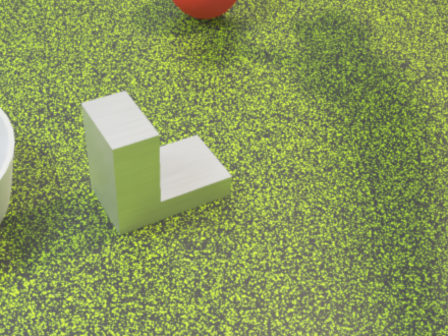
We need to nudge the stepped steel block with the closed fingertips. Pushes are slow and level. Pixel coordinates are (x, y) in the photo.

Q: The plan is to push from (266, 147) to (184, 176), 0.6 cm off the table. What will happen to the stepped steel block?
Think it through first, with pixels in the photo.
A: In the photo, it goes mostly left.
The center of mass is at (140, 167). Projected to the push's height, it's at (141, 191).
The push's line passes through the center of mass.
Pushing left, through the center of mass, slides it with almost no turn.
Answer: It slides along with almost no turn.
